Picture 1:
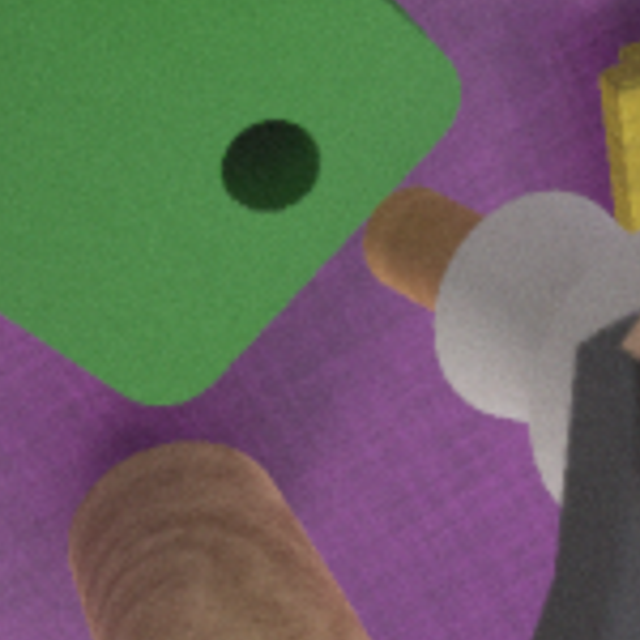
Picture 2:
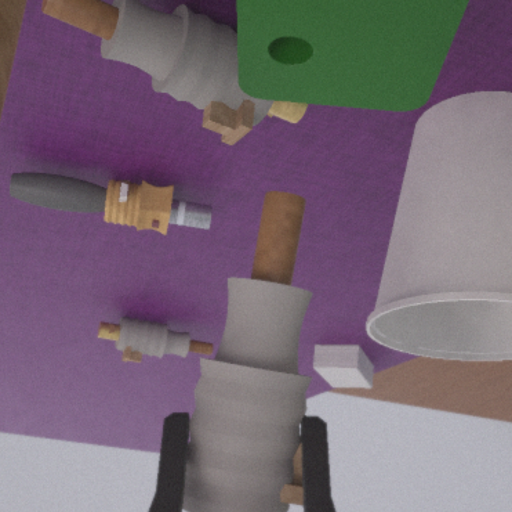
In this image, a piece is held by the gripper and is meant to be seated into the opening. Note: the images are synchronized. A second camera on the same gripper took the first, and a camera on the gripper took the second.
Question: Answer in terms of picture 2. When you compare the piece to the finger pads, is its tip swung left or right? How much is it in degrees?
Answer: 8 deg right
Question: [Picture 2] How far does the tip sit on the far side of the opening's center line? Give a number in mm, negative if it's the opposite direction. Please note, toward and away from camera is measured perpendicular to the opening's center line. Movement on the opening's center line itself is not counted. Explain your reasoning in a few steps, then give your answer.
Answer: Picture 2: tip at (285, 196), opening at (290, 51)
Picture 1: tip at (407, 235), opening at (271, 166)
Let g be the gap along the axis, d the offset away from picture 2's camera, and s the offset to the right in picture 2
s ≈ 1.5 mm
In picture 2 it looks 23.7 mm out along the axis: 0.82 g + 0.57 d = 23.7
In picture 1 it looks 5.2 mm across the axis (right is positive): 0.96 d - 0.28 s = 5.2
Solving: g = 24.8 mm, d = 5.9 mm
Answer: 5.9
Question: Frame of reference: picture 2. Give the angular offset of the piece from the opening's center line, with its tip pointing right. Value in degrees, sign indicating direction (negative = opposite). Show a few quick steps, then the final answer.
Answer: Tip at (285, 196)
50 mm back along its center line: (238, 467)
If it were straight, that would be at (260, 471)
The difference has a component of 22.5 px left
At about 5.62 px/mm, that's 22.5 / 5.62 = 4.0 mm
Its rear end leans asin(4.0 / 50) = 5° that way, so its tip points right
Answer: 5
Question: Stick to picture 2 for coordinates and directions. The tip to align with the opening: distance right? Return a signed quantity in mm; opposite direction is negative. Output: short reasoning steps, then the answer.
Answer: Tip at (285, 196), opening at (290, 51)
Gap along the axis ≈ 24.8 mm
Pushed straight in, it lands at (297, 72)
Its miss has a component of 8.5 px right
Scale that way ≈ 5.48 px/mm
Offset = 8.5 / 5.48 = 1.6 mm
Answer: -1.6
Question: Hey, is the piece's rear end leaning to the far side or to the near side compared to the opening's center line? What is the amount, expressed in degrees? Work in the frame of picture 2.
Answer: 14 deg to the far side
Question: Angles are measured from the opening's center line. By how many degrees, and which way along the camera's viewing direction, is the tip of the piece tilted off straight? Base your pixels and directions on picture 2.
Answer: 14° toward the camera
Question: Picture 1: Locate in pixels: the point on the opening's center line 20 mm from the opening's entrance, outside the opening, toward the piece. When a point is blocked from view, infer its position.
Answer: (346, 277)
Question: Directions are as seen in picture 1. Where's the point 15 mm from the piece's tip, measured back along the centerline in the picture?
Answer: (524, 299)
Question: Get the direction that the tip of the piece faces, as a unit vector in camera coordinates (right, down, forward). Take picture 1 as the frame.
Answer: [-0.63, -0.34, 0.70]
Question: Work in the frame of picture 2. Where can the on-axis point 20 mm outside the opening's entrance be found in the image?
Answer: (280, 155)
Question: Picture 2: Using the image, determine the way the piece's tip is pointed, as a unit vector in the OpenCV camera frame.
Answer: [0.17, -0.98, -0.08]
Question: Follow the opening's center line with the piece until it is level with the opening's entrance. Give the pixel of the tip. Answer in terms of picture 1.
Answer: (307, 101)
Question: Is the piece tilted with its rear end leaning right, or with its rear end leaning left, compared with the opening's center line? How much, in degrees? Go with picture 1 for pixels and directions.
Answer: 14 deg right
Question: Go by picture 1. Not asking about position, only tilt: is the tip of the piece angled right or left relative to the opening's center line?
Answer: left
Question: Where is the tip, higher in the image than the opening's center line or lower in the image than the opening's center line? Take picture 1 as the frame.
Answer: higher
